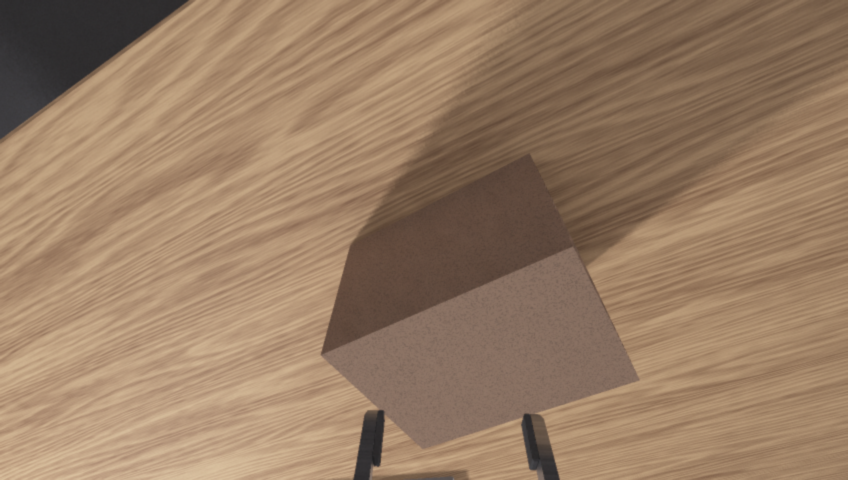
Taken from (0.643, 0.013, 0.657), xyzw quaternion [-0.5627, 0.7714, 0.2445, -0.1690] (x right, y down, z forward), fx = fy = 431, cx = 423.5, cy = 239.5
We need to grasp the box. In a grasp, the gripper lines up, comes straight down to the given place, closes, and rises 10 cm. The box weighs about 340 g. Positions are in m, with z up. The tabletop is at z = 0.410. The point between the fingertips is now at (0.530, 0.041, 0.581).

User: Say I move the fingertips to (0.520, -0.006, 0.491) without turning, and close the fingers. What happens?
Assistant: It slips out as the fingers close.

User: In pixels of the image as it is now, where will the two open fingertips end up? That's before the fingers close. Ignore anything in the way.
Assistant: (506, 232) and (594, 235)

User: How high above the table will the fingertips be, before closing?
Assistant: 0.081 m
